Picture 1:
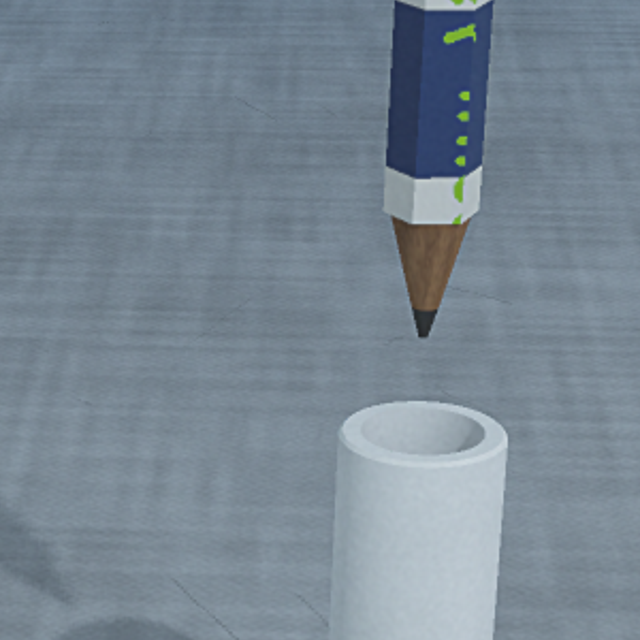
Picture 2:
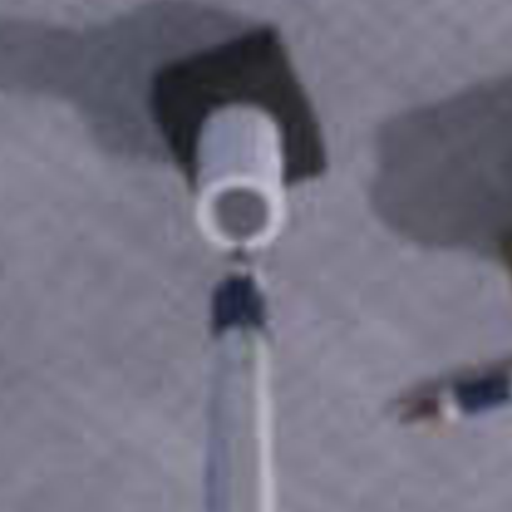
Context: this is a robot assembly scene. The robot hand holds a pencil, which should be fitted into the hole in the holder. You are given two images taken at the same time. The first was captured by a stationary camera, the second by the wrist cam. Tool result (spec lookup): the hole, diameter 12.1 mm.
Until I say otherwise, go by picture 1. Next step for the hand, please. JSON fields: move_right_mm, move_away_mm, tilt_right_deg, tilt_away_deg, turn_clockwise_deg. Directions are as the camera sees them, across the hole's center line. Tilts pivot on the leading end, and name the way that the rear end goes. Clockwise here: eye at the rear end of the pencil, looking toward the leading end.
{"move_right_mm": 0.5, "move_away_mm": 0.5, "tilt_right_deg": 0, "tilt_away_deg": 0, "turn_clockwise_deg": 0}
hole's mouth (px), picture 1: (422, 431)
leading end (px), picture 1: (423, 336)
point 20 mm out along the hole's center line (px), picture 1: (434, 234)
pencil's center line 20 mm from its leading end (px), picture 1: (435, 133)
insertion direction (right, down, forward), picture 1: [0.02, 0.89, 0.46]
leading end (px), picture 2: (239, 244)
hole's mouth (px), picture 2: (239, 214)
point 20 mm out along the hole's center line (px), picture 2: (239, 269)
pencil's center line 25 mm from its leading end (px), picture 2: (239, 321)
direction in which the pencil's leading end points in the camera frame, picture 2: [0.00, -0.69, 0.72]
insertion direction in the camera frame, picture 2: [0.00, -0.69, 0.72]
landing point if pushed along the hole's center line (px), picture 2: (239, 217)
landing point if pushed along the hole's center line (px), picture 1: (417, 432)
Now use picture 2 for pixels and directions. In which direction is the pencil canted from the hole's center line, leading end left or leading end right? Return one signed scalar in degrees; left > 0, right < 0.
0
